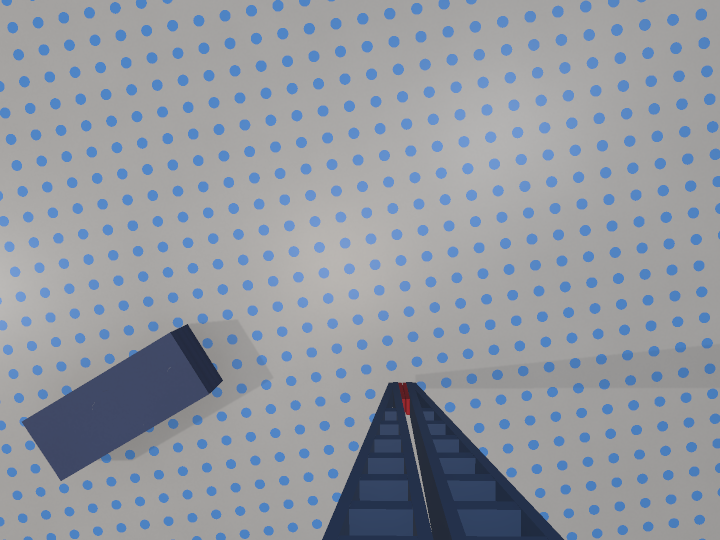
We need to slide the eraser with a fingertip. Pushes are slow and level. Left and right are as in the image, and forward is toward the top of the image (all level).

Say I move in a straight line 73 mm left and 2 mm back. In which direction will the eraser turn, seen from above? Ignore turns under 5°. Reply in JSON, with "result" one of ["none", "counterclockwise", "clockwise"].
{"result": "none"}
